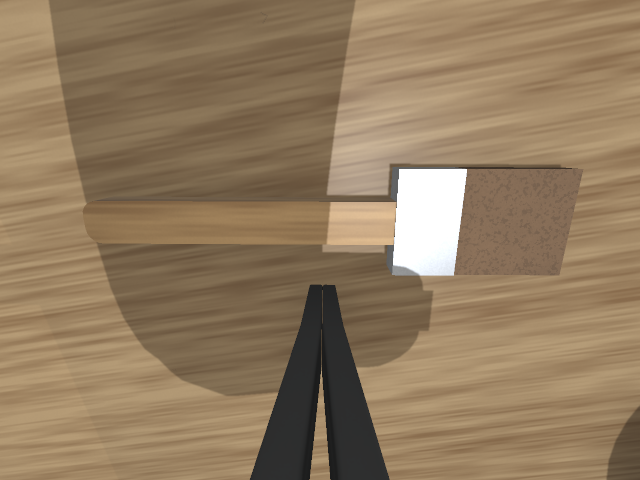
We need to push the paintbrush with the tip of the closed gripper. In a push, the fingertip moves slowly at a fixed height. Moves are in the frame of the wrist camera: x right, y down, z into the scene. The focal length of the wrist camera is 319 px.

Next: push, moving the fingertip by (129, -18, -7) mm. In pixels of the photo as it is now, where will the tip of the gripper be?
(615, 269)

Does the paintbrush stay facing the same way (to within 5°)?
Yes

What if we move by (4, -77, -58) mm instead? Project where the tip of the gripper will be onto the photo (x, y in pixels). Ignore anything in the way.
(336, 75)
